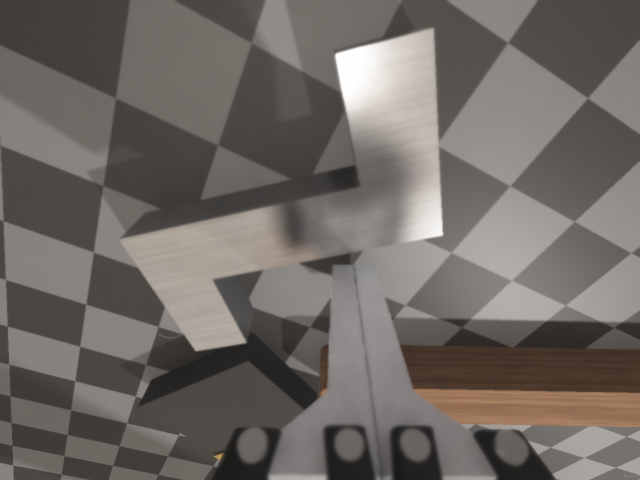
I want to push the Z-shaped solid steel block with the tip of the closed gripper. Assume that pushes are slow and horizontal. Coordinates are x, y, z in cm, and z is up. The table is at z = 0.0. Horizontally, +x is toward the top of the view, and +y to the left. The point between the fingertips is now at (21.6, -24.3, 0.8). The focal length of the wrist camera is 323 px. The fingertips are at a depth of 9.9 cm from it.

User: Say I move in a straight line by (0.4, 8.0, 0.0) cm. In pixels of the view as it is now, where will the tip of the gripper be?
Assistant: (85, 276)

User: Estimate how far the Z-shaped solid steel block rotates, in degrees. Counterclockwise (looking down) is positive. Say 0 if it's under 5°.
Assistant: -28
